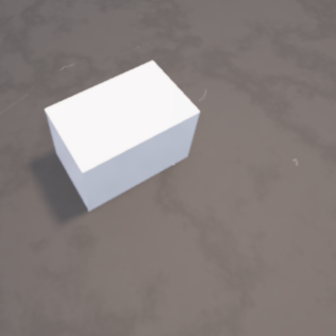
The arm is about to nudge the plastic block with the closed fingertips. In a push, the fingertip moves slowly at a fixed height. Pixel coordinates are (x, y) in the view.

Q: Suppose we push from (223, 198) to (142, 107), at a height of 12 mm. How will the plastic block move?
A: It slides, and turns counterclockwise by about 55° (seen from above).
